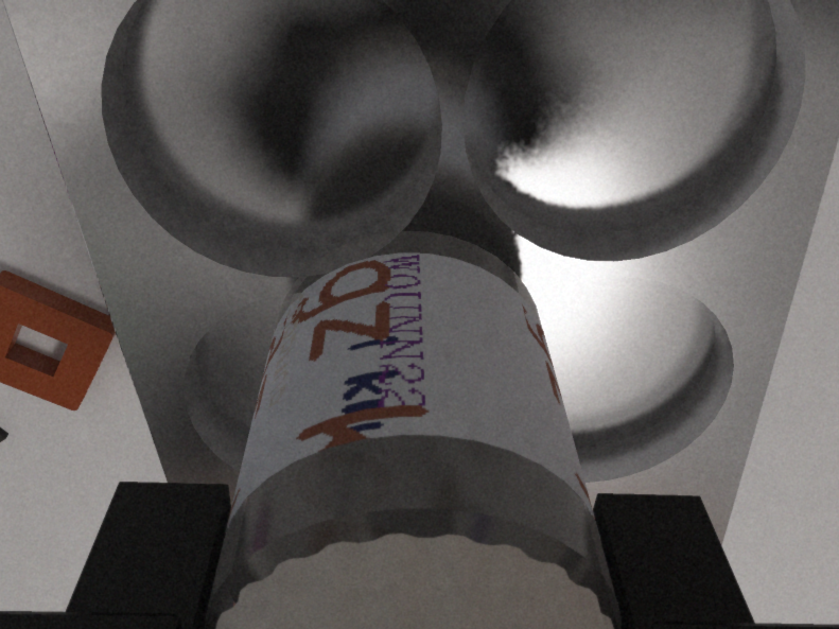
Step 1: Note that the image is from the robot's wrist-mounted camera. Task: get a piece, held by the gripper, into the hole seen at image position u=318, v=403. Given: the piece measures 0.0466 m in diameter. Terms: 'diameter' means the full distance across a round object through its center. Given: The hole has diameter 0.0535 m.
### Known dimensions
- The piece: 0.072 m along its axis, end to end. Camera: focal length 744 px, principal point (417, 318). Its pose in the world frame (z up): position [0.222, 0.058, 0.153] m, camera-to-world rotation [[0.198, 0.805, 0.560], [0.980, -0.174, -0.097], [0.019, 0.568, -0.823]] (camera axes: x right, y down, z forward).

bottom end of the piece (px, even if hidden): (409, 342)
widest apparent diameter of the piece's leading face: 241 px
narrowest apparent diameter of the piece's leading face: 193 px
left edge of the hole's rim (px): (184, 395)
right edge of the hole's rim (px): (448, 411)
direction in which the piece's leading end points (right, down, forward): [-0.02, -0.57, 0.82]
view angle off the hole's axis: 42 degrees
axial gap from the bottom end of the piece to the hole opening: 9 mm
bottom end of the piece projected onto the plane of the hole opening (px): (408, 314)
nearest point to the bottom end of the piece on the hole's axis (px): (313, 434)
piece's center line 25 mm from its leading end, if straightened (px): (410, 442)
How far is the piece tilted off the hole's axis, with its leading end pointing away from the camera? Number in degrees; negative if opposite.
0
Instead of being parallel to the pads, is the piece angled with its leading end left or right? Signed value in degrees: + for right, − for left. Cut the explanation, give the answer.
0
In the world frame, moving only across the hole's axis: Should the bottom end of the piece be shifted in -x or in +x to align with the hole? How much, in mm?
18 mm +x
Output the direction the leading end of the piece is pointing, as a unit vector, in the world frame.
[0.00, 0.00, -1.00]
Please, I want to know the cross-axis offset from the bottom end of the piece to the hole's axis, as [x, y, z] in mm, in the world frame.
[17.6, -22.4, 0.0]
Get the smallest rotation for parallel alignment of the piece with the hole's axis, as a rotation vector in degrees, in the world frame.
[0, 0, 0]
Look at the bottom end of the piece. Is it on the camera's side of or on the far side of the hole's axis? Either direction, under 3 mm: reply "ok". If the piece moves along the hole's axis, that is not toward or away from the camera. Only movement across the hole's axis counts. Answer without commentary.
camera's side
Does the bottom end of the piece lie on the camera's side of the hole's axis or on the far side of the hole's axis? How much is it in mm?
23 mm to the camera's side
